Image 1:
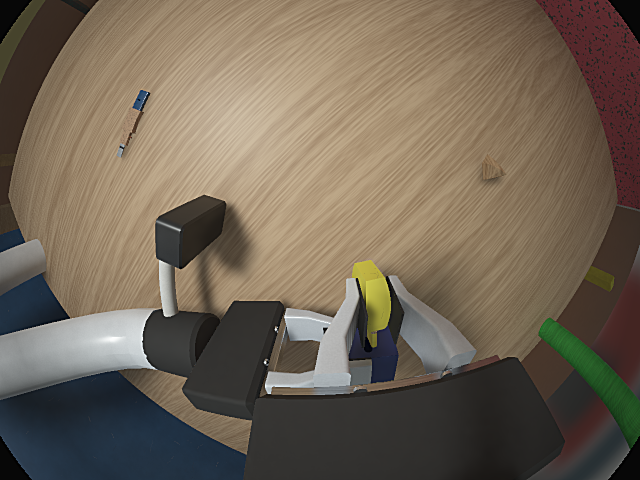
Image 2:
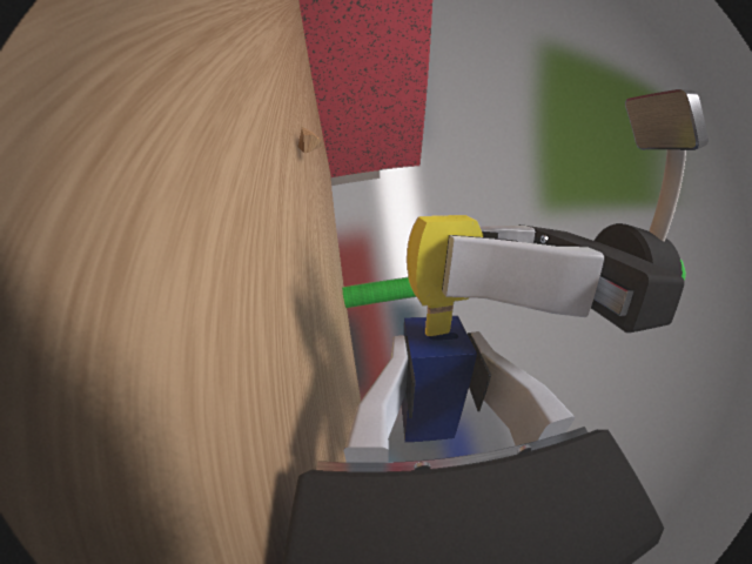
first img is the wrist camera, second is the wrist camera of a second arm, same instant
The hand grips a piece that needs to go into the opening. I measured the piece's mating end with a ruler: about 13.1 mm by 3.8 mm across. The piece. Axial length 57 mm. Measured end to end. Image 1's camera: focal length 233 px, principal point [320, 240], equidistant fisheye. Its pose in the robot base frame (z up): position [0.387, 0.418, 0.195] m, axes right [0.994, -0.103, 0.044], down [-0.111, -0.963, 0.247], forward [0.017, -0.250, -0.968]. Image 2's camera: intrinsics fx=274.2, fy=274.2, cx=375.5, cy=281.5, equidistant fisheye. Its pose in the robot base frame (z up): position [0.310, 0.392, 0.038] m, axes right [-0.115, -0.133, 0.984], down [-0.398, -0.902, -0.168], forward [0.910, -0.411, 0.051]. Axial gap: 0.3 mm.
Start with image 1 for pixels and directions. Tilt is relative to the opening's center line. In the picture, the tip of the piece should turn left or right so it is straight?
left

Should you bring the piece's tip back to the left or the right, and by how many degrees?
The left, 3°

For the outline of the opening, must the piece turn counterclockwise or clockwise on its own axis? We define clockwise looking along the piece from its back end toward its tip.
Clockwise

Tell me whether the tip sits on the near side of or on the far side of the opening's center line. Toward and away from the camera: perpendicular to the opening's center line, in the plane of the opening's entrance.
Far side

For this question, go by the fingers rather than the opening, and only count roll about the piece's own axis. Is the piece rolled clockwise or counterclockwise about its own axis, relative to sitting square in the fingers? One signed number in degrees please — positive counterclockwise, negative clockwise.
+7
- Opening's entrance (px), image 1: [367, 344]
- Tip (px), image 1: [371, 341]
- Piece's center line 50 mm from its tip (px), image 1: [369, 280]
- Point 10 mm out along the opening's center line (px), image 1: [368, 334]
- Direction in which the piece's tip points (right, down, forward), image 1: [0.15, 0.93, 0.35]
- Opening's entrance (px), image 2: [443, 336]
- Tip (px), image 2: [437, 332]
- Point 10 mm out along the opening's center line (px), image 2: [446, 319]
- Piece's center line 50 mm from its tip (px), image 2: [446, 235]
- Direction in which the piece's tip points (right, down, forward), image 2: [0.03, 0.89, 0.45]
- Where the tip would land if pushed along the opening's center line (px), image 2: [437, 333]
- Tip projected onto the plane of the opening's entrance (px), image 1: [371, 341]

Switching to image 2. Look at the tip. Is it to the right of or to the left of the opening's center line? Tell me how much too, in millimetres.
Left, 3.3 mm

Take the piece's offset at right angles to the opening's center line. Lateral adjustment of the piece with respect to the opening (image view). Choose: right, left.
Right
